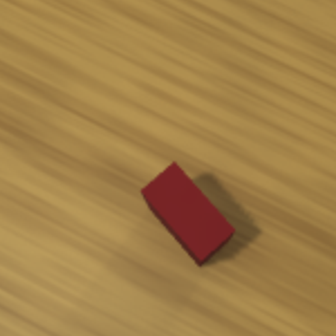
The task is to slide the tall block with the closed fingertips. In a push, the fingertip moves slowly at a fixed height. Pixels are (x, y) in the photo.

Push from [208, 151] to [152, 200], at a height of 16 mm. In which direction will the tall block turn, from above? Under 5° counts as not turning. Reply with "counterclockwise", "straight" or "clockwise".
counterclockwise
